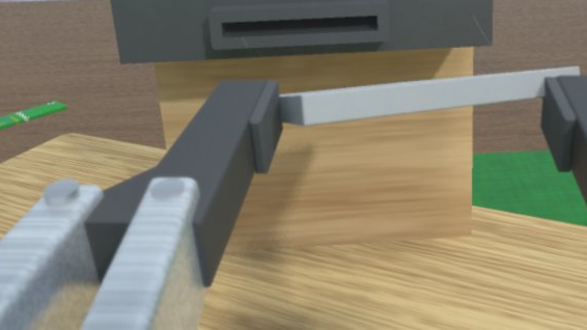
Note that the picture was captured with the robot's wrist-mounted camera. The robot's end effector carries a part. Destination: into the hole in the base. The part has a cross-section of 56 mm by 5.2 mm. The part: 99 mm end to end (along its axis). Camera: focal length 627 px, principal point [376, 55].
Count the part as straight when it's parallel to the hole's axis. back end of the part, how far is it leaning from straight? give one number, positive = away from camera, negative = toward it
-23°
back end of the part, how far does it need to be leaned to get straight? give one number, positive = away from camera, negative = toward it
+23°
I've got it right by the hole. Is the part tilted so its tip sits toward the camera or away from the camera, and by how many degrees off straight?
Tip away from the camera, 23°
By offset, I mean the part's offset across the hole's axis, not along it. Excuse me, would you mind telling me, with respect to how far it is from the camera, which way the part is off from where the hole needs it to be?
Too far from the camera
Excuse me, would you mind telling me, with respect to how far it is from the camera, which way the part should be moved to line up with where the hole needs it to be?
Nearer the camera
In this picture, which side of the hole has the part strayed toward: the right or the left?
It has strayed toward the right.
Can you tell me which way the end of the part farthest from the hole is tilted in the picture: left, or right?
Right
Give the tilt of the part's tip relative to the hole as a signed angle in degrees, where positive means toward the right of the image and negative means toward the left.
-12°
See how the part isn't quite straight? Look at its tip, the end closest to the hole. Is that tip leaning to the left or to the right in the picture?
Left
